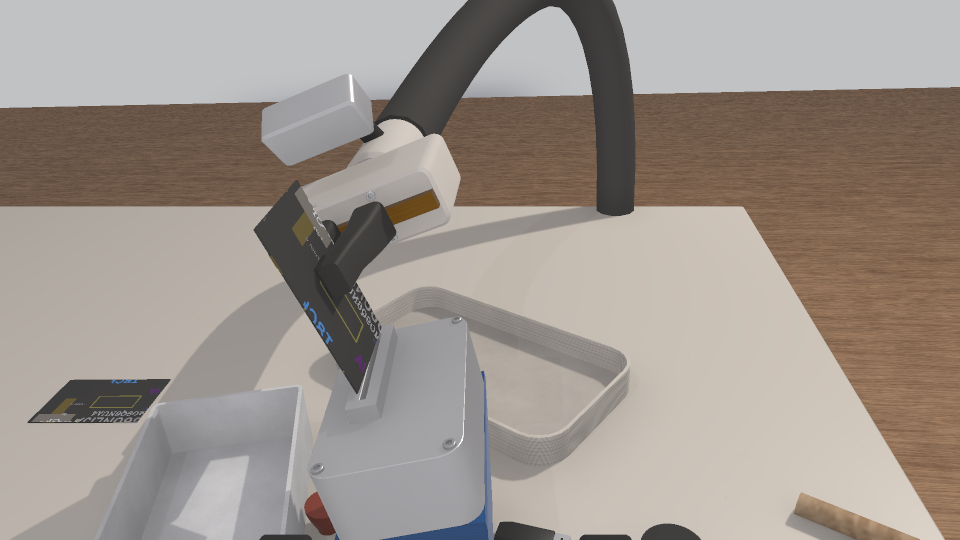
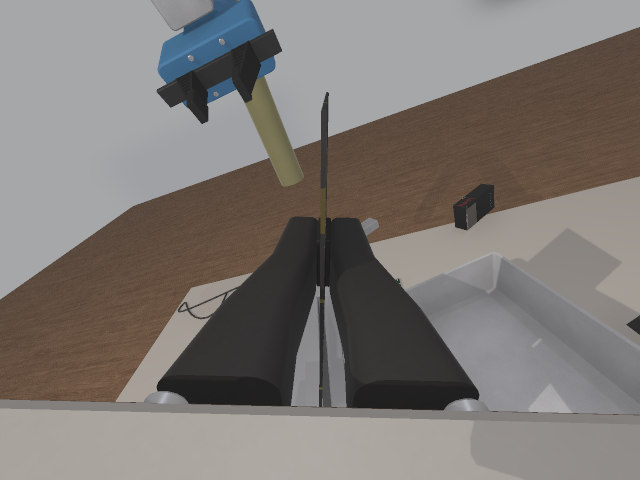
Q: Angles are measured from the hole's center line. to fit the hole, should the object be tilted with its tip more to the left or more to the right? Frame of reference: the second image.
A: right

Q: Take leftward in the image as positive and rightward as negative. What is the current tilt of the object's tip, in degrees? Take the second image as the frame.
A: 10°

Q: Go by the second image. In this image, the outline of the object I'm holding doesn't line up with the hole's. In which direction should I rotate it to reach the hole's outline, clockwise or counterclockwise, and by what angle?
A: Counterclockwise, 4°.

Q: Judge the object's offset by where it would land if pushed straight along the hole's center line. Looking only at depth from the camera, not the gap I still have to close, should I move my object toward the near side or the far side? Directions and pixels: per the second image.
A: Toward the far side.

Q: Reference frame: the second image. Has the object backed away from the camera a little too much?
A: No

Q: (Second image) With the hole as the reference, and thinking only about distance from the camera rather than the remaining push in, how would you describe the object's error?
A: Closer to the camera than the target
